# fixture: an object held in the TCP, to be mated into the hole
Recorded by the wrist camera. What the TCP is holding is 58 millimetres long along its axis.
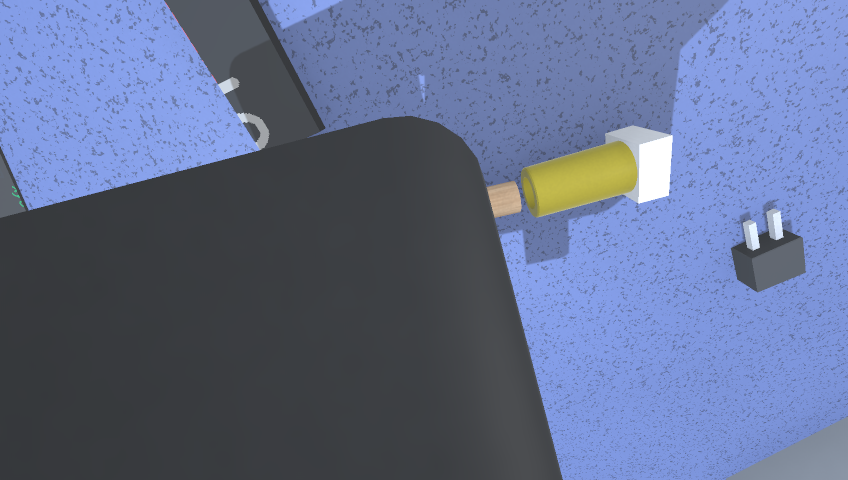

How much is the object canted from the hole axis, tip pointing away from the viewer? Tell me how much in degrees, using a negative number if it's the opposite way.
1
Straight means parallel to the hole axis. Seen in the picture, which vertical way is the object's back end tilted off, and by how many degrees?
Up, 3°
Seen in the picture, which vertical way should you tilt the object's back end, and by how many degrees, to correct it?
Down, 3°
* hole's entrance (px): (528, 193)
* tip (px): (516, 196)
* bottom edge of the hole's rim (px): (533, 209)
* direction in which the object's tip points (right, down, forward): [0.97, -0.22, -0.09]
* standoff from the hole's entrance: 4.0 mm
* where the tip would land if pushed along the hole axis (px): (528, 193)
